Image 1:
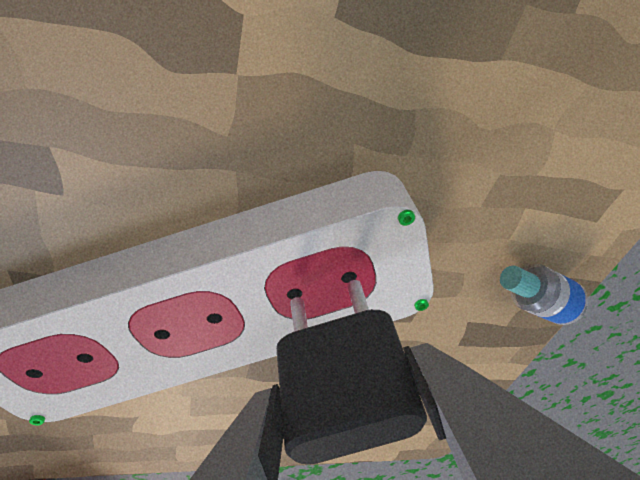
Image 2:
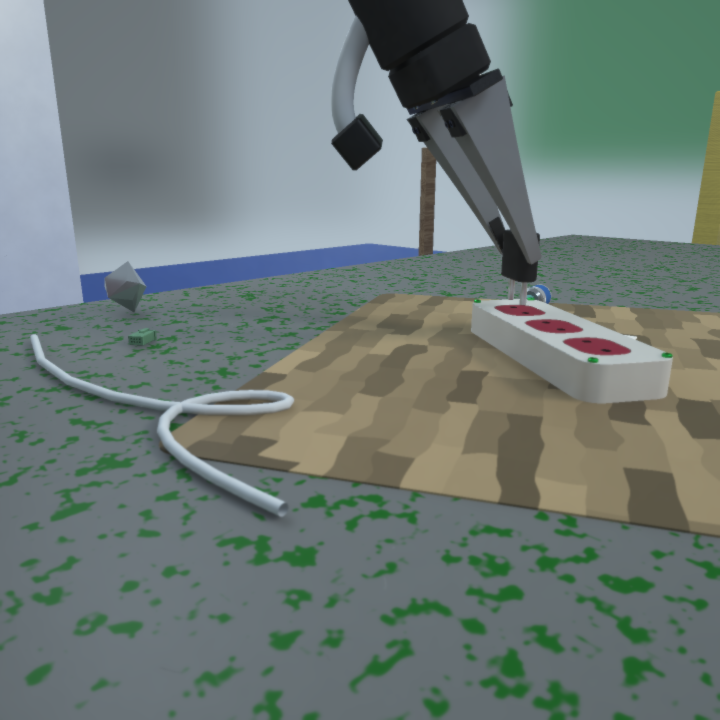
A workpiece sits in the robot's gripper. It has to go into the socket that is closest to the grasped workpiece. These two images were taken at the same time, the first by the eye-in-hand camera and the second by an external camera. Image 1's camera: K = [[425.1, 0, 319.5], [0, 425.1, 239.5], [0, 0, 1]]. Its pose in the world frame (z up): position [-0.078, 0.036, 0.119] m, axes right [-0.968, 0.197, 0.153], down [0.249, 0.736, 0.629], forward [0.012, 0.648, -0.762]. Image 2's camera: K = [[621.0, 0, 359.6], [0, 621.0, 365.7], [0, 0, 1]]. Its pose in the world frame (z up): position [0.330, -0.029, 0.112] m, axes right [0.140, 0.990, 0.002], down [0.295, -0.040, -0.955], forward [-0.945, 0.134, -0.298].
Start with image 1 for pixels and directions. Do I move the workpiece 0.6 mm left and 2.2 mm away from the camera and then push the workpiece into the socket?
Yes. It's already straight, so go ahead.

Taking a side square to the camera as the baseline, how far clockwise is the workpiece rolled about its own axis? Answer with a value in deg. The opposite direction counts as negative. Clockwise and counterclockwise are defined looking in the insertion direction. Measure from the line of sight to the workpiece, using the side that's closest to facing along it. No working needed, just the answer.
-6.4
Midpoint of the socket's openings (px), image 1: (321, 285)
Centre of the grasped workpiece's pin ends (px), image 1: (325, 292)
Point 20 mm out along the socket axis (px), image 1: (332, 333)
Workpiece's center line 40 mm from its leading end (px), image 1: (350, 408)
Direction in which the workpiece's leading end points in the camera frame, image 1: [-0.15, -0.63, 0.77]
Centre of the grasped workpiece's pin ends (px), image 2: (516, 302)
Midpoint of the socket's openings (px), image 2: (519, 310)
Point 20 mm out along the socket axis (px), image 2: (521, 281)
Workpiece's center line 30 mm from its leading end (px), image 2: (519, 258)
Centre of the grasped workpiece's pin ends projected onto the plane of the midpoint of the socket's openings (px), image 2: (515, 309)
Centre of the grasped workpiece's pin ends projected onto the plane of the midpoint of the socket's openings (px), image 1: (322, 280)
